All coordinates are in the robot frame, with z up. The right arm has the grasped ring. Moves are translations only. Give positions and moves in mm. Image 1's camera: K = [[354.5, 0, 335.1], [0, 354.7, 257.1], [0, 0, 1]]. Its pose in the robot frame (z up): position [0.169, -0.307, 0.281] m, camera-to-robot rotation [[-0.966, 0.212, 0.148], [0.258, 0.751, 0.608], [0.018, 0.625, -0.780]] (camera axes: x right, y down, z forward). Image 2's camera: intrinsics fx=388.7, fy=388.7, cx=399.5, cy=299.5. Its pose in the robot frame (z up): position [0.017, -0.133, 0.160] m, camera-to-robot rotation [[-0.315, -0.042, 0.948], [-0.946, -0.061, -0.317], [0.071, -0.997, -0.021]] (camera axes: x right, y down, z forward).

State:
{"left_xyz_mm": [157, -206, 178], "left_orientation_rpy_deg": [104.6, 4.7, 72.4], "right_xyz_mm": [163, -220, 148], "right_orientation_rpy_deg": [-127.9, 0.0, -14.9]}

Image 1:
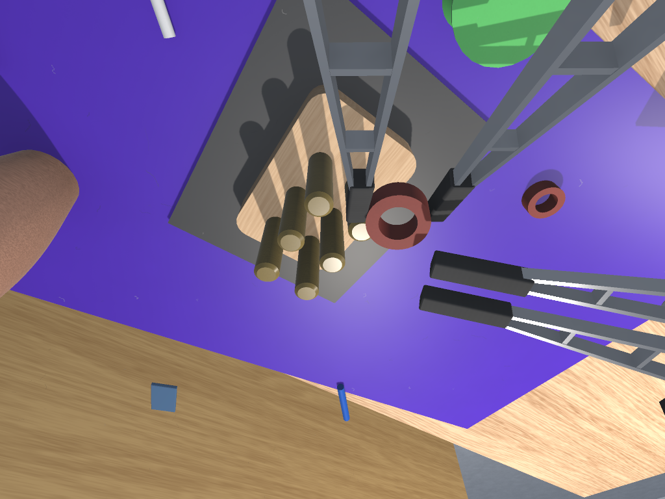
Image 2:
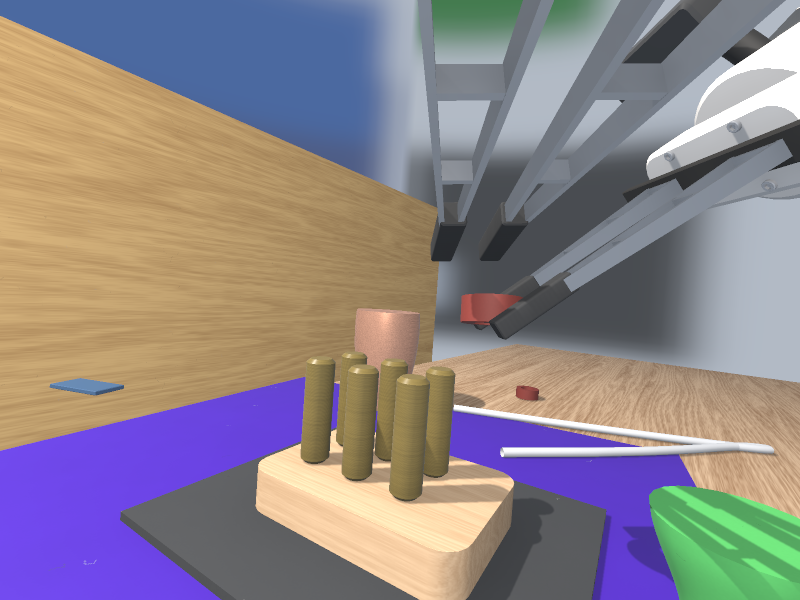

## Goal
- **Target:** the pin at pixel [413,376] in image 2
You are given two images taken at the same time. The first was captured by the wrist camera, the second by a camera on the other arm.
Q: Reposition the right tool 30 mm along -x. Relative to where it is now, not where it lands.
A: [-30, 0, 0]
